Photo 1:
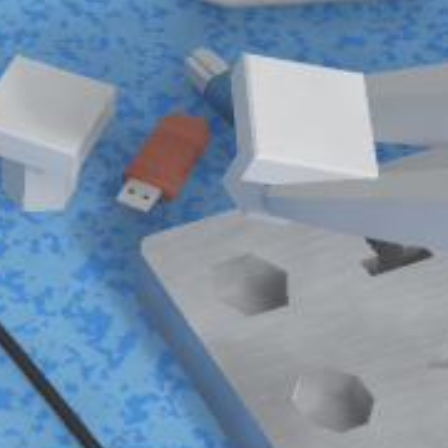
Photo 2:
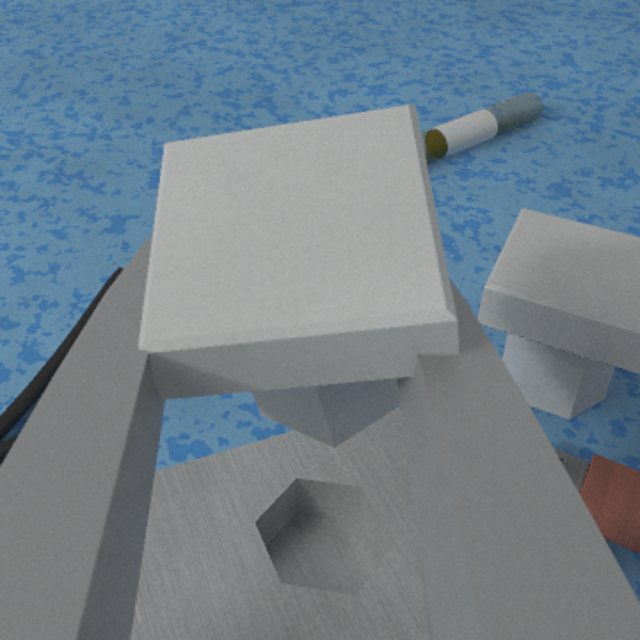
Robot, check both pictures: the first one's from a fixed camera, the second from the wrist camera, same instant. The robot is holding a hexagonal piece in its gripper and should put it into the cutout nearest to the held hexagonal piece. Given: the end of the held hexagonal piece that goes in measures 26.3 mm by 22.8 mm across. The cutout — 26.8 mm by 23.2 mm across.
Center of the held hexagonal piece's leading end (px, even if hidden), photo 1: (261, 190)
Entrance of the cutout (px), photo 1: (249, 284)
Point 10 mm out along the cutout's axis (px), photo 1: (253, 261)
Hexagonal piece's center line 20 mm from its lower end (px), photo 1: (285, 152)
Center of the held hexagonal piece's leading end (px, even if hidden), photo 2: (330, 376)
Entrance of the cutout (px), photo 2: (324, 532)
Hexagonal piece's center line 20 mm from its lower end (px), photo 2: (311, 304)
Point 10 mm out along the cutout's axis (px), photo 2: (326, 499)
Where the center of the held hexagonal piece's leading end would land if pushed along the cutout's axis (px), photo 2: (321, 528)
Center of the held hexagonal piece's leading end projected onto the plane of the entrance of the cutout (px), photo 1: (247, 285)
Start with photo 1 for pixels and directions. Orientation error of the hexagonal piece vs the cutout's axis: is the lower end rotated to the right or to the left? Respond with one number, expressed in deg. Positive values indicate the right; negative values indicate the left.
-15.5
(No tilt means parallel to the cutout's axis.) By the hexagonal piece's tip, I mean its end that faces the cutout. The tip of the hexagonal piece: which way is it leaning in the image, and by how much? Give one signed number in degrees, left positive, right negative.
15.5°
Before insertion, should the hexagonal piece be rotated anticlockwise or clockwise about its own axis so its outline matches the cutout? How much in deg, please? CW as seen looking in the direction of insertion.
22.6° anticlockwise
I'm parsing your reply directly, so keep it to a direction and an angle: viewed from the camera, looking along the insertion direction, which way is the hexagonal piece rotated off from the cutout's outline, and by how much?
clockwise 22.6°
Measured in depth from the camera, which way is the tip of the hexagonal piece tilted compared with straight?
Away from the camera
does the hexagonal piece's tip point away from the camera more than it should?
yes
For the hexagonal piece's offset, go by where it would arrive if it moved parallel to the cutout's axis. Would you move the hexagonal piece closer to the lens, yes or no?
No
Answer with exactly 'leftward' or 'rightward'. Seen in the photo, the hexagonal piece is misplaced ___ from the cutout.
leftward
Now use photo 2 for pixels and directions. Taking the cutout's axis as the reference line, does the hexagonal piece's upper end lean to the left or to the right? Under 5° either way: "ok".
Left
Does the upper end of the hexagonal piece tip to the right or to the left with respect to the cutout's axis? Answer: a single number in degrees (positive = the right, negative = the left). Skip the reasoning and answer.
-9.7
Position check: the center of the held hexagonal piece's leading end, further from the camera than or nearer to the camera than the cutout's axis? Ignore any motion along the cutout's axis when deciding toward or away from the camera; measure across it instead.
Further
